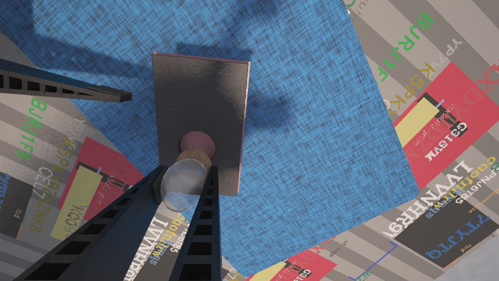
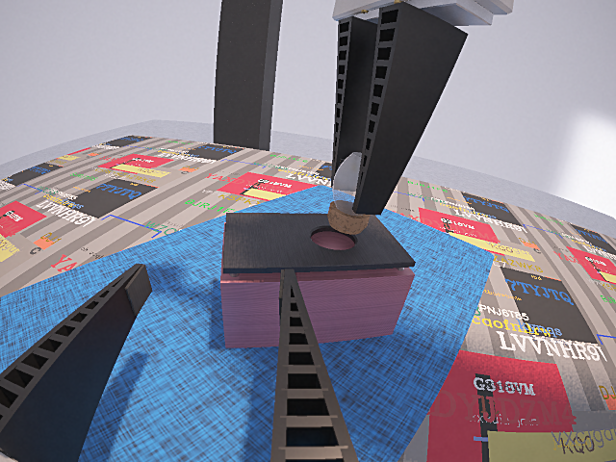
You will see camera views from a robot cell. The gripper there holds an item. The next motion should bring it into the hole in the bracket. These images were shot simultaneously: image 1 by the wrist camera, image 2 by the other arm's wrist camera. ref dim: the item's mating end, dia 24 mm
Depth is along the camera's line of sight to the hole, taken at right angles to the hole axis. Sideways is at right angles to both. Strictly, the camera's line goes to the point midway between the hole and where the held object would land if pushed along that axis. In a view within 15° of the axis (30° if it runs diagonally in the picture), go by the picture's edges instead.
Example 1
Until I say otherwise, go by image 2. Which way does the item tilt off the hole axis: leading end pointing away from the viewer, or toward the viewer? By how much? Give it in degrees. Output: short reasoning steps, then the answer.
Leading end at (345, 225)
20 mm back along its center line: (354, 194)
If it were straight, that would be at (351, 194)
The difference has a component of 0.2 px away from the viewer
At about 0.6 px/mm, that's 0.2 / 0.6 = 0.3 mm
Its tail end leans asin(0.3 / 20) = 1° that way, so its leading end points toward the viewer
Answer: toward, 1°
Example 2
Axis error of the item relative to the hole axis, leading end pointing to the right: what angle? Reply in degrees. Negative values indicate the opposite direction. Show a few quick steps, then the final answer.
Leading end at (345, 225)
20 mm back along its center line: (354, 194)
If it were straight, that would be at (351, 194)
The difference has a component of 2.9 px to the right
At about 1.77 px/mm, that's 2.9 / 1.77 = 1.6 mm
Its tail end leans asin(1.6 / 20) = 5° that way, so its leading end points to the left
Answer: -5
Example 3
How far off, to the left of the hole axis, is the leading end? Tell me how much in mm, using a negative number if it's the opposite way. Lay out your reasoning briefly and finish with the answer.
Leading end at (345, 225), hole at (333, 236)
Gap along the axis ≈ 7.0 mm
Pushed straight in, it lands at (343, 236)
Its miss has a component of 9.8 px to the right
Scale that way ≈ 1.68 px/mm
Offset = 9.8 / 1.68 = 5.8 mm
Answer: -5.8
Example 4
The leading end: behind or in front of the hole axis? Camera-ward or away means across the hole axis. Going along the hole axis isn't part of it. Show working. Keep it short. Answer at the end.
Image 2: leading end at (345, 225), hole at (333, 236)
Image 1: leading end at (195, 160), hole at (197, 148)
Let g be the gap along the axis, d the offset away from image 2's camera, and s the offset to the right in image 2
s ≈ 5.9 mm
In image 2 it looks 7.6 mm out along the axis: 0.88 g + 0.47 d - 0.01 s = 7.6
In image 1 it looks 3.4 mm across the axis (right is positive): 1.0 d + 0.07 s = 3.4
Solving: g = 7.1 mm, d = 3.0 mm
Answer: behind
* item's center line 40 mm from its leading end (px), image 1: (178, 199)
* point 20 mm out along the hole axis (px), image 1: (190, 160)
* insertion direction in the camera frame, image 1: [-0.02, -0.35, 0.94]
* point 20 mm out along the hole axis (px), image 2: (338, 205)
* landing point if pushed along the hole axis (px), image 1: (197, 156)
